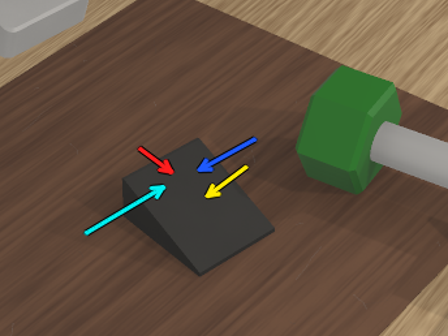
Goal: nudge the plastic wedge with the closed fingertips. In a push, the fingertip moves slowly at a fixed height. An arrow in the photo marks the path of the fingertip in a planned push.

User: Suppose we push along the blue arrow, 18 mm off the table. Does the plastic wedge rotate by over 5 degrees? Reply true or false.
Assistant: true
